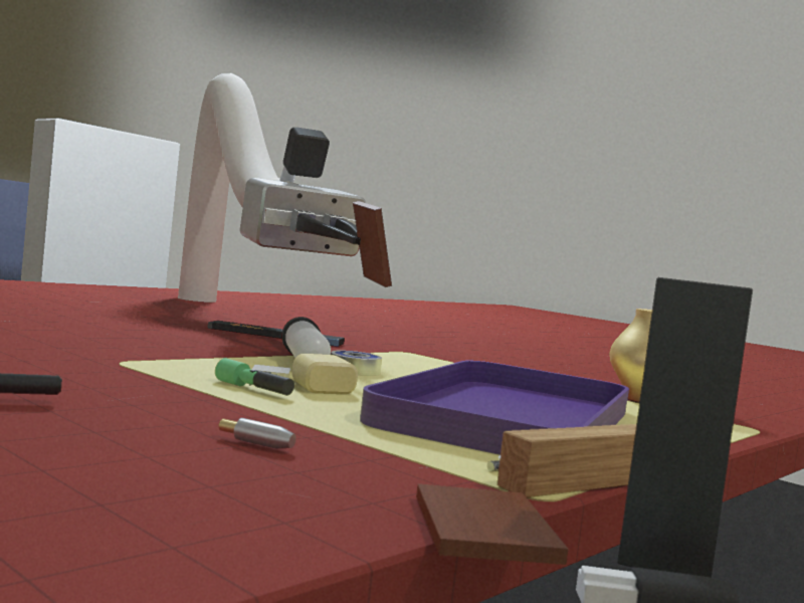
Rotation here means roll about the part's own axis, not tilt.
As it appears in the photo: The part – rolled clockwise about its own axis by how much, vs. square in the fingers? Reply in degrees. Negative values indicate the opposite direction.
-19
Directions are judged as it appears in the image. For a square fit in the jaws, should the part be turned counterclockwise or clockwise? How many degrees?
Clockwise, 19 deg
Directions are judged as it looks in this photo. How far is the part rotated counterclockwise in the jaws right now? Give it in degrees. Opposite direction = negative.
19
